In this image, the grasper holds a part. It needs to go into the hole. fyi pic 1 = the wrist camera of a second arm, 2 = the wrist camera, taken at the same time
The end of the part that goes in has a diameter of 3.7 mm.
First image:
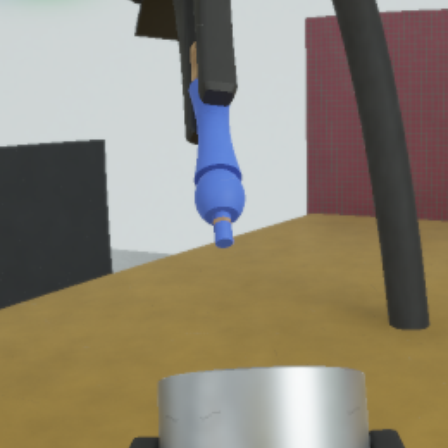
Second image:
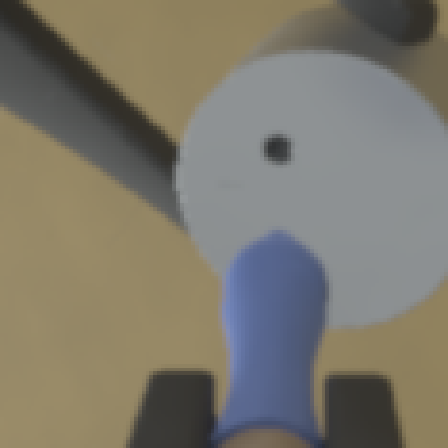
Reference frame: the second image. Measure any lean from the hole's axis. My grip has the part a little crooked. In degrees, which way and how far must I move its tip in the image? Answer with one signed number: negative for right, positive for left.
-14.0°
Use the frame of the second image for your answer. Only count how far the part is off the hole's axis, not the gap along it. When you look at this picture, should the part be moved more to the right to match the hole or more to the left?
left
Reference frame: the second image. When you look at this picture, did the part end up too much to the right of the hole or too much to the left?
right
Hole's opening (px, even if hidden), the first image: [239, 376]
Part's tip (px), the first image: [224, 243]
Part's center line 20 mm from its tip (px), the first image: [217, 167]
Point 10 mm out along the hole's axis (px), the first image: [237, 322]
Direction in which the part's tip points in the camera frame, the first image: [0.16, 0.87, -0.47]
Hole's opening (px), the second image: [278, 150]
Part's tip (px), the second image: [279, 244]
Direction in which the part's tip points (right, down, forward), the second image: [-0.04, -0.25, 0.97]
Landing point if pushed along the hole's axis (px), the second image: [336, 155]
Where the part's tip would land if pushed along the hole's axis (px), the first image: [228, 381]
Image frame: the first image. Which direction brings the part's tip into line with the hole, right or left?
Right
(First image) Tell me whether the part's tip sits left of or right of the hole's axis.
Left
